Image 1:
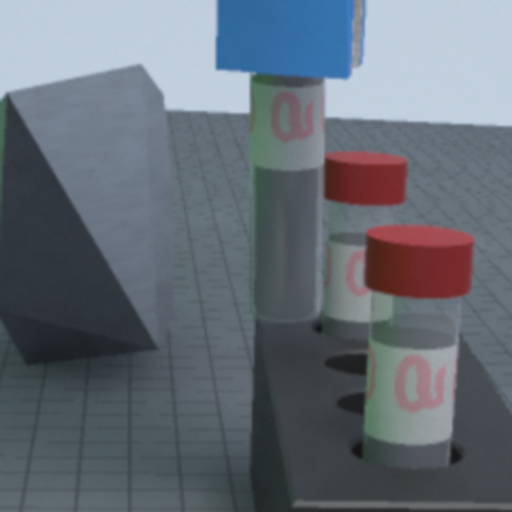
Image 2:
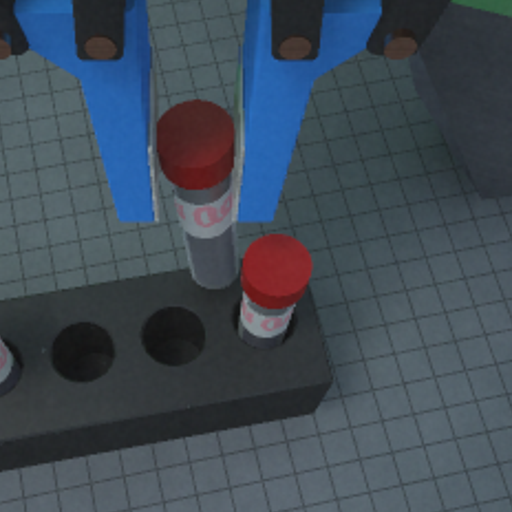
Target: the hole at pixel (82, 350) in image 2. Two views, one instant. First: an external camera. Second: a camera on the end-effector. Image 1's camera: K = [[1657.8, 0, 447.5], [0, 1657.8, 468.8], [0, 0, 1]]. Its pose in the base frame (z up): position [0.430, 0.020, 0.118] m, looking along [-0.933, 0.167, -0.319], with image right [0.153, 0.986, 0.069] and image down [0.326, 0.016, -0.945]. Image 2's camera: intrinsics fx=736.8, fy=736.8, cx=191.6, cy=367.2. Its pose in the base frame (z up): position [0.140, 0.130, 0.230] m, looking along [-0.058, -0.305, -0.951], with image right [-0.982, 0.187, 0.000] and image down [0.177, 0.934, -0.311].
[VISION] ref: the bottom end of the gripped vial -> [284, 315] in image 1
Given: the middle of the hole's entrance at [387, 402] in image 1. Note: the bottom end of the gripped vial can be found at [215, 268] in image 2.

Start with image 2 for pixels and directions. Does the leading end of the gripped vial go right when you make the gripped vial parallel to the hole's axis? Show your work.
Leading end at [215, 268]
50 mm back along its center line: [199, 165]
If it were straight, that would be at [221, 167]
The difference has a component of 22.0 px left
At about 4.58 px/mm, that's 22.0 / 4.58 = 4.8 mm
Its back end leans asin(4.8 / 50) = 6° that way, so its leading end points right
=> no
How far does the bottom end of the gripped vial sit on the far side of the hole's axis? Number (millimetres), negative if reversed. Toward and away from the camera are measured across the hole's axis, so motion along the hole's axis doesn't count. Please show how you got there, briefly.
Image 2: leading end at [215, 268], hole at [82, 350]
Image 1: leading end at [284, 315], hole at [387, 402]
Let g be the gap along the axis, d the offset away from image 2's camera, and s the offset to the right in image 2
s ≈ 40.0 mm
In image 2 it looks 7.1 mm out along the axis: 0.36 g + 0.9 d - 0.25 s = 7.1
In image 1 it looks 15.6 mm out along the axis: 0.96 g - 0.03 d + 0.28 s = 15.6
Solving: g = 5.1 mm, d = 17.0 mm
=> 17.0
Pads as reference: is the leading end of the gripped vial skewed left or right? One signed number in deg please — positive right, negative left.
6
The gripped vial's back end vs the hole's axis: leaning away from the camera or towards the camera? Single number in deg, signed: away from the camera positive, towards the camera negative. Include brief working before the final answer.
Leading end at [215, 268]
50 mm back along its center line: [199, 165]
If it were straight, that would be at [221, 167]
The difference has a component of 5.3 px away from the camera
At about 4.0 px/mm, that's 5.3 / 4.0 = 1.3 mm
Its back end leans asin(1.3 / 50) = 1° that way, so its leading end points towards the camera
=> 1
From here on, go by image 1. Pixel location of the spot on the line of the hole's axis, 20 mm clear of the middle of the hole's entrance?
[394, 289]
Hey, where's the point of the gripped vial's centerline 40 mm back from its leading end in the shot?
[287, 108]
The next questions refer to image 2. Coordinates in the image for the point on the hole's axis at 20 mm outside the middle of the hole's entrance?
[71, 324]
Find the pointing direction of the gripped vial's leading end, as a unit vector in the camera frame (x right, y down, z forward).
[0.10, 0.32, 0.94]
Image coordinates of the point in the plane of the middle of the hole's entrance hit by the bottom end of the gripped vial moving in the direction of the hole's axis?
[214, 276]
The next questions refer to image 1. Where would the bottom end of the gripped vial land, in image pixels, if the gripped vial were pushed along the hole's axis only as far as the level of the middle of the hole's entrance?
[283, 340]
